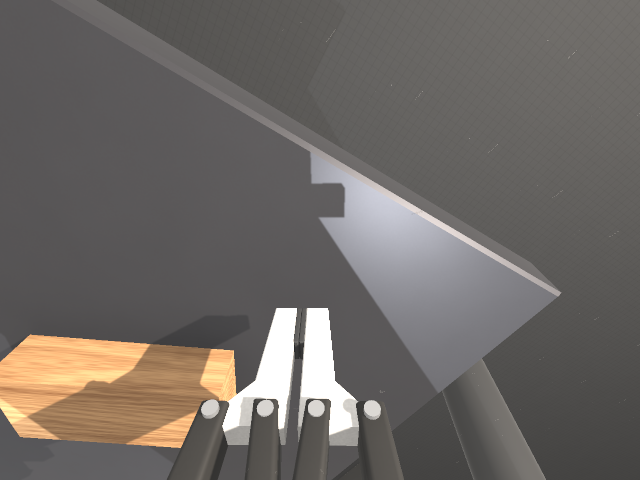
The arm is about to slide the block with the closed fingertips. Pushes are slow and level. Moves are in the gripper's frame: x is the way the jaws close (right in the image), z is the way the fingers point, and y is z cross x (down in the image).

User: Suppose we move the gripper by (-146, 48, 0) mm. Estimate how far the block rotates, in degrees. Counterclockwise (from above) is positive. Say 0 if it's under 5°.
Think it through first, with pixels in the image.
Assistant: The push goes from (302, 316) to (7, 391).
In the image, it goes mostly left.
The center of mass is at (128, 393). Projected to the push's height, it's at (118, 409).
The push's line passes above the center of mass.
Pushing left, above the center of mass, turns it counterclockwise.
Answer: 15

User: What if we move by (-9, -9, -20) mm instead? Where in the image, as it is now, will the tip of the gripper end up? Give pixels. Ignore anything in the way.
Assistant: (269, 338)
